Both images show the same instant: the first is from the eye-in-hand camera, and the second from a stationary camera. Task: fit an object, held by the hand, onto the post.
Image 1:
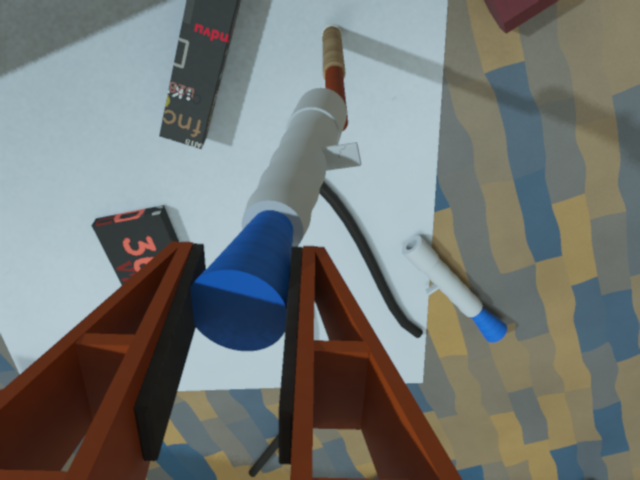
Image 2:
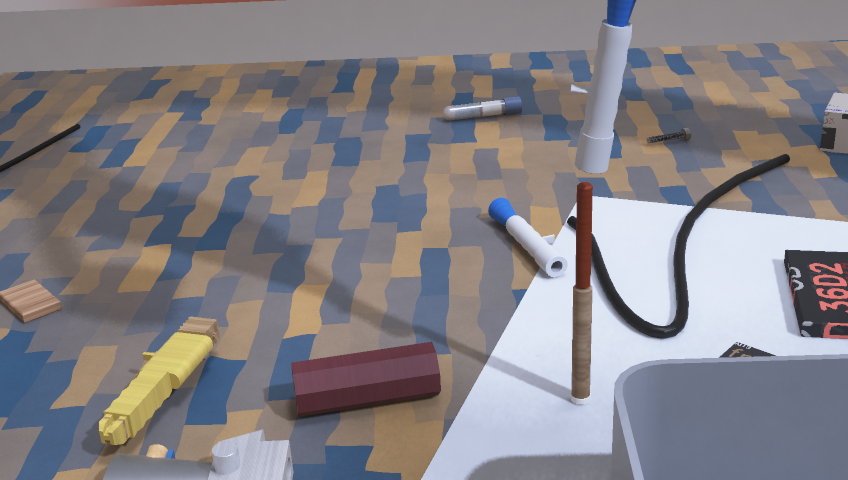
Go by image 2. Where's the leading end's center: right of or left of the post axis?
Right
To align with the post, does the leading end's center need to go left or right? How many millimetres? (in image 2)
2.0 mm left
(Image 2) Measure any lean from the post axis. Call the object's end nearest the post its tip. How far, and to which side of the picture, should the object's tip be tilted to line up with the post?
8° to the right
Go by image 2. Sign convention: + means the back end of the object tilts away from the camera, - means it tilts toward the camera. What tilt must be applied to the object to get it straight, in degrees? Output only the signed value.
+2
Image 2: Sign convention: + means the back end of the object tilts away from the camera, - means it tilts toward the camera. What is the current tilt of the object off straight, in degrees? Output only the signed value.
-2
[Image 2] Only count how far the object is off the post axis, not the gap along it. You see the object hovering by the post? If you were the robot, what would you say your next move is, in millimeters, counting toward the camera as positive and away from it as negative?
-7.5 mm
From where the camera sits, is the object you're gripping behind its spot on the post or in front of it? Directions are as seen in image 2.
In front
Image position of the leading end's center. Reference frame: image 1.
(321, 112)
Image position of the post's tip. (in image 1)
(337, 123)
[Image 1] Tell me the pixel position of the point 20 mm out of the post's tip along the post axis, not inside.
(339, 156)
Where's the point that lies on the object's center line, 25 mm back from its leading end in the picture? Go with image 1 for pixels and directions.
(303, 156)
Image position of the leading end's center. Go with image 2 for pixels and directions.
(590, 166)
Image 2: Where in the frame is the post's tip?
(584, 184)
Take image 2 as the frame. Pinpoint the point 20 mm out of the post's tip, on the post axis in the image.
(585, 132)
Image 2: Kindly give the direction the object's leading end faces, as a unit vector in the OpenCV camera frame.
[-0.09, 0.86, 0.50]
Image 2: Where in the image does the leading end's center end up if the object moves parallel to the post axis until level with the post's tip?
(590, 192)
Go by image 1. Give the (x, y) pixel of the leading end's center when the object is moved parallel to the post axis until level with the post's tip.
(321, 97)
